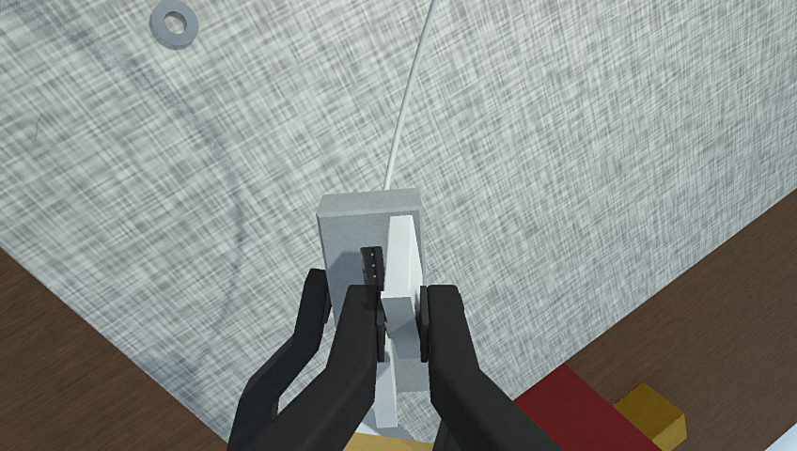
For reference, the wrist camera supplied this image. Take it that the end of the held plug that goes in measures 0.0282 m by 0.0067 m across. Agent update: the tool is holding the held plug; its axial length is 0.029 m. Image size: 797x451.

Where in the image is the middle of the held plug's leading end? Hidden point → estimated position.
(406, 247)
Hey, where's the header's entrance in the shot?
(375, 283)
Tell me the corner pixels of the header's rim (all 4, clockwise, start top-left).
(359, 247), (381, 245), (389, 317), (368, 318)
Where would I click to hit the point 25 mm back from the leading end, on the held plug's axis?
(404, 317)
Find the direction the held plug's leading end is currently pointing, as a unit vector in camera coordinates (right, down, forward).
[0.04, -0.71, 0.70]
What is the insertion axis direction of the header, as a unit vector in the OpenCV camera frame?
[-0.01, -0.44, 0.90]
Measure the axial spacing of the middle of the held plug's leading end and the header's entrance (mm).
7.0 mm
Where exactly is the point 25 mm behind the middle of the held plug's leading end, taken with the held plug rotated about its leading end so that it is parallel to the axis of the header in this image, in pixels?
(409, 294)
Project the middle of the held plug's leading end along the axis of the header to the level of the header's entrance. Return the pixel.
(406, 237)
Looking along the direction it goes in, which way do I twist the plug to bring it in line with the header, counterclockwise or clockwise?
Twist it 4° clockwise.
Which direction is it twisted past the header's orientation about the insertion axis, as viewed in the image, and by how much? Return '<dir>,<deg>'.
counterclockwise,4
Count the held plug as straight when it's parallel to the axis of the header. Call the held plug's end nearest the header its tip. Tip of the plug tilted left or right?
Right
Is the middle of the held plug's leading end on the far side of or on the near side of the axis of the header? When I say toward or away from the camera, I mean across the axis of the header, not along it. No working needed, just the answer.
Near side
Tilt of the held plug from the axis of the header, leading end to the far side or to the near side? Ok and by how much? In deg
Near side, 20°
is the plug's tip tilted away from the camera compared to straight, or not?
no
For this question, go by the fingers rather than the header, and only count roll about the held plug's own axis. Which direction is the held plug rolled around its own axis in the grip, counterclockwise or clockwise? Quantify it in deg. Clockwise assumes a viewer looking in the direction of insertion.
Counterclockwise, 8°
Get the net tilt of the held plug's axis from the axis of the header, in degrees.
20°
